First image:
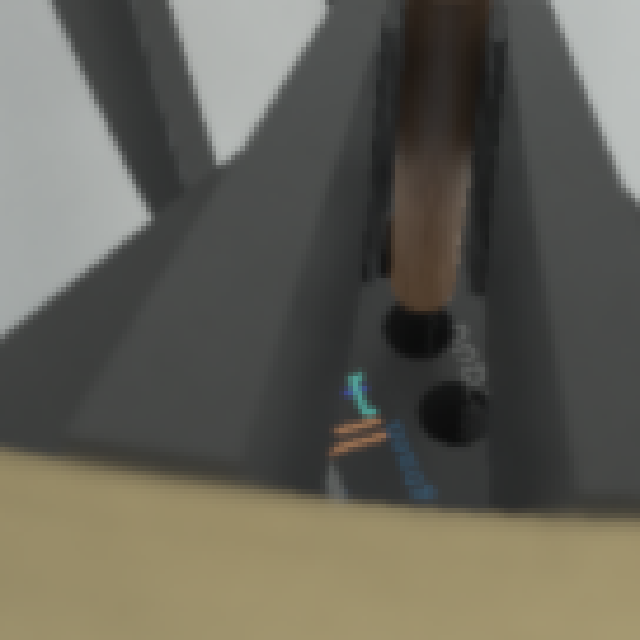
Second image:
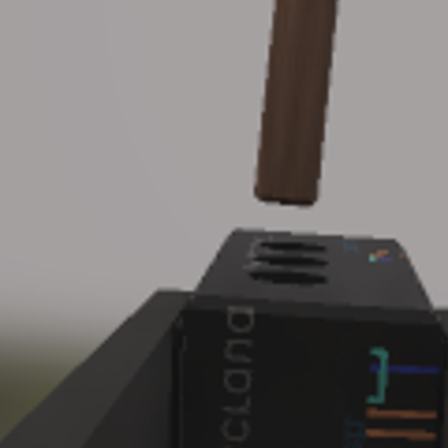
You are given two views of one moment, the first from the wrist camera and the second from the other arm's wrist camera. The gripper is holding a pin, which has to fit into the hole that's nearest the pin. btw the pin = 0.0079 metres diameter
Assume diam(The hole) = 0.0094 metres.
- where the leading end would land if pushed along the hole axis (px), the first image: x=420, y=312
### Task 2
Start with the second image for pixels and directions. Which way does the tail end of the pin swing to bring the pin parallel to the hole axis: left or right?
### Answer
left
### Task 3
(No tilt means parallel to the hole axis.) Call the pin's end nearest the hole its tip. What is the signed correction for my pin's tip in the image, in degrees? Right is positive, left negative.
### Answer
2°
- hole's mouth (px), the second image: x=291, y=261
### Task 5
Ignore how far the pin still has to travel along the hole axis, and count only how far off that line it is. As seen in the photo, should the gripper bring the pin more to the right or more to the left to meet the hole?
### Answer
It should bring it more to the right.
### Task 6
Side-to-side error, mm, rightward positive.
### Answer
-1.2 mm
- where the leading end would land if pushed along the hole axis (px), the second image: x=281, y=263
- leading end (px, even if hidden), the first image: x=422, y=285
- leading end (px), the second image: x=285, y=204
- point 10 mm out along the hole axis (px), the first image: x=421, y=292
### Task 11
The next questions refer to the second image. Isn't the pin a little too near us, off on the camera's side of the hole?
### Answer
Yes
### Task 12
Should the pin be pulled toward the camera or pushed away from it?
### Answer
pushed
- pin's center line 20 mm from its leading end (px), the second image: x=302, y=42
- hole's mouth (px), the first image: x=418, y=328
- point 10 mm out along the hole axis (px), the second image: x=296, y=181
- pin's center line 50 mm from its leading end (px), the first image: x=440, y=79
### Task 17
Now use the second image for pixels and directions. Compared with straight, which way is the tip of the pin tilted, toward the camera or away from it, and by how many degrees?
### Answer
Toward the camera, 4°
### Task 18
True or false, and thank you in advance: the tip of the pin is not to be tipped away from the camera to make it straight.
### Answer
False
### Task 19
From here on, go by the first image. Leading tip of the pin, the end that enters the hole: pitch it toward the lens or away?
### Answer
Toward the lens
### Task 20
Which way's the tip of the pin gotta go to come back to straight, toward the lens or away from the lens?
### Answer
Toward
